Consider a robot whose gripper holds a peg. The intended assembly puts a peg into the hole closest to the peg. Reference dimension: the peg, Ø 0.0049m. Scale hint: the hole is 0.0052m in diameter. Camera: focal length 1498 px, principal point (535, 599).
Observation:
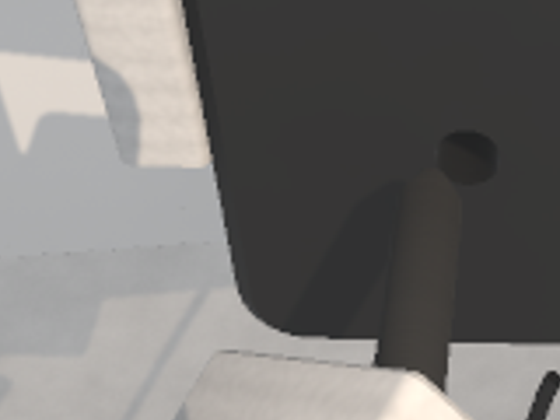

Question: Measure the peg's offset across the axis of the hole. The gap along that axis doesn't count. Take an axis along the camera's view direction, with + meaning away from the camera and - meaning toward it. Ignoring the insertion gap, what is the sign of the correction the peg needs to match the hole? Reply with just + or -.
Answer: +

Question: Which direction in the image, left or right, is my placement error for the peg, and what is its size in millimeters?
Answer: Left, 2.5 mm

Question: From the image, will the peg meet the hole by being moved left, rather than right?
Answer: No
